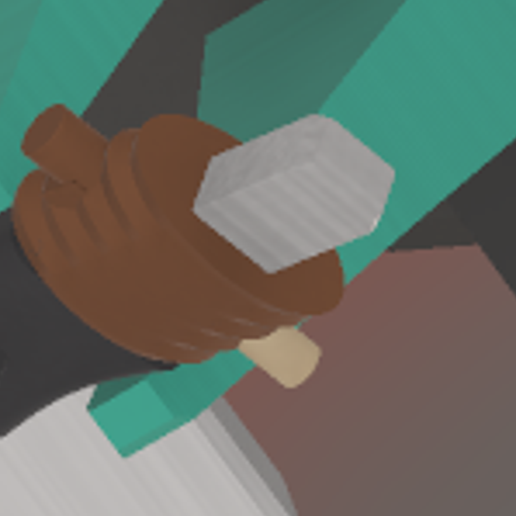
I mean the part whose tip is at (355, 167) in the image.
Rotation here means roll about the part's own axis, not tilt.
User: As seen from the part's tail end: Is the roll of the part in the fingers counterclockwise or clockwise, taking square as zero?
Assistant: clockwise
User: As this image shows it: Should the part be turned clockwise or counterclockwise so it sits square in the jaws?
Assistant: clockwise
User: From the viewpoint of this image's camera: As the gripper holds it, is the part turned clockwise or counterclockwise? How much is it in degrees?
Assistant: 18.9 degrees counterclockwise
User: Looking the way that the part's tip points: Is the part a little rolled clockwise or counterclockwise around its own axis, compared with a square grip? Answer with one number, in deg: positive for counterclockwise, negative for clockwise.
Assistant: -18.9
